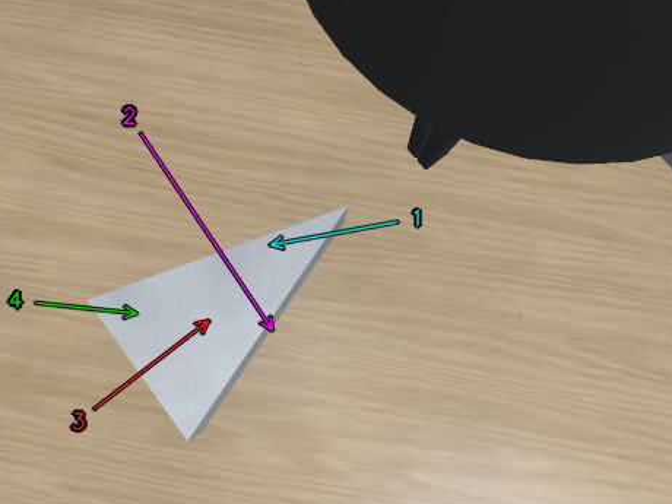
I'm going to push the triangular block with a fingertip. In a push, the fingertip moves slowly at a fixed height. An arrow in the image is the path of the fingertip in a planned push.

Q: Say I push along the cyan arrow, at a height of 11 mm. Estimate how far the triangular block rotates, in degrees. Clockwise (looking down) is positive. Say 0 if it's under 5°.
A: -27
